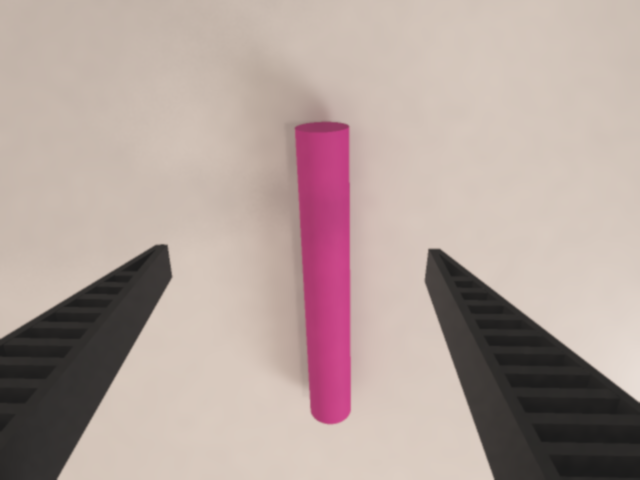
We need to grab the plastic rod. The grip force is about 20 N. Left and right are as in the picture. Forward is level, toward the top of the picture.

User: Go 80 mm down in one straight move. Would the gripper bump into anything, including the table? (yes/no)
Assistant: no
